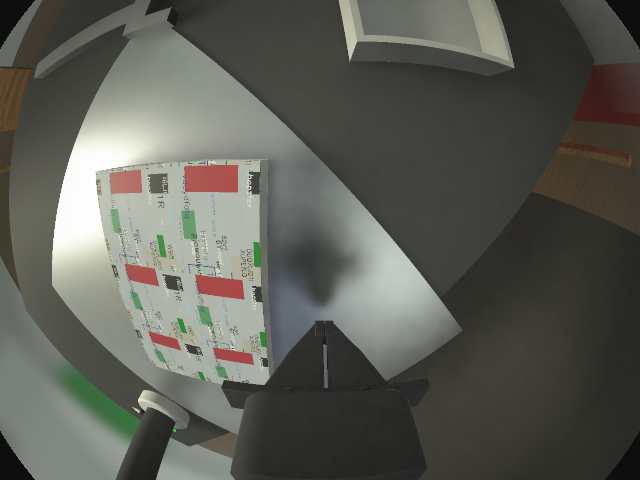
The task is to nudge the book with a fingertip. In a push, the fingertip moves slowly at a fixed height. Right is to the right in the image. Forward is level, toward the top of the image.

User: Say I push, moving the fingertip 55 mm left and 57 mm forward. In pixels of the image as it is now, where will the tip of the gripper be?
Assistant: [234, 250]

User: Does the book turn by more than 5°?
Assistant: Yes.
